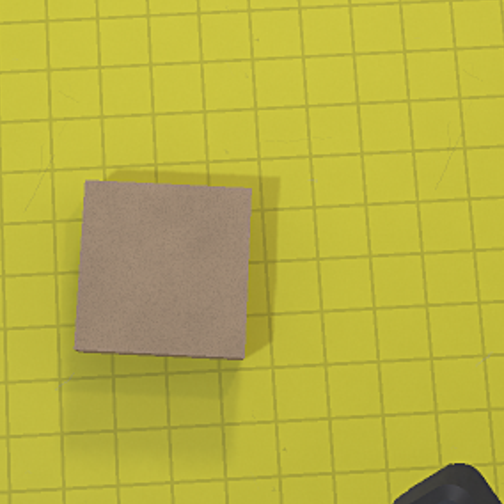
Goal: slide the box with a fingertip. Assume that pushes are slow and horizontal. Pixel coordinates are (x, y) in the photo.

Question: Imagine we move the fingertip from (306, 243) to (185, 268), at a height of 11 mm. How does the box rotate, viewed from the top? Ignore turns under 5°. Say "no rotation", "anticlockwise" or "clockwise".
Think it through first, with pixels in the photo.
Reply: In the photo, it goes mostly left.
The center of mass is at (164, 271).
The push's line passes through the center of mass.
Pushing left, through the center of mass, slides it with almost no turn.
Answer: no rotation
